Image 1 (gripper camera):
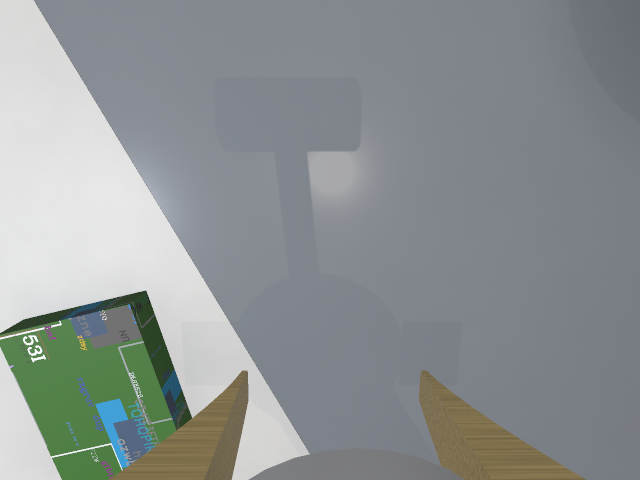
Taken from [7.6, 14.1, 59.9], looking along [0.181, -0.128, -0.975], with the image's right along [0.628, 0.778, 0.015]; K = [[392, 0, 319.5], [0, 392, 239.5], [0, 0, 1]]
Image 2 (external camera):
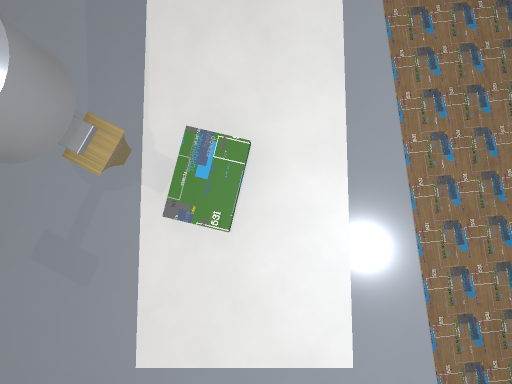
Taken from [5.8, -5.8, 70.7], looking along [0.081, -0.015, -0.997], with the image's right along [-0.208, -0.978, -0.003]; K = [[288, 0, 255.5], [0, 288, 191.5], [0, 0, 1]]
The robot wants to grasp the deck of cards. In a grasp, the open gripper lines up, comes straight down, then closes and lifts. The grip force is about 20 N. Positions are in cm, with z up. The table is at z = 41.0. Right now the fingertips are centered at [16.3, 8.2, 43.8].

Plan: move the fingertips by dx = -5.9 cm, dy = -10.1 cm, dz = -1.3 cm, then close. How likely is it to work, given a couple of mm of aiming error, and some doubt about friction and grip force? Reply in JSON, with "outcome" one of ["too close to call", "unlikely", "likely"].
{"outcome": "likely"}

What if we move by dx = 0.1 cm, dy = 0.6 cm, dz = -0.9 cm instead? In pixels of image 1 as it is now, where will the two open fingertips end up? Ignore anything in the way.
[261, 368] and [425, 368]

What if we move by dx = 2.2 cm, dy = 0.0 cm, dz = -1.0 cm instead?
[281, 403] and [440, 403]

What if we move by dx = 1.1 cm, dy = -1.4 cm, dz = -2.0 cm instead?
[248, 391] and [400, 391]

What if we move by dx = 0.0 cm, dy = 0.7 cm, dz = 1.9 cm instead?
[253, 401] and [445, 401]

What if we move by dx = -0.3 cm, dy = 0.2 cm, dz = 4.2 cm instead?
[227, 444] and [449, 444]

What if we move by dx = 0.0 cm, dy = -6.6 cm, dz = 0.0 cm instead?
[144, 462] and [309, 462]
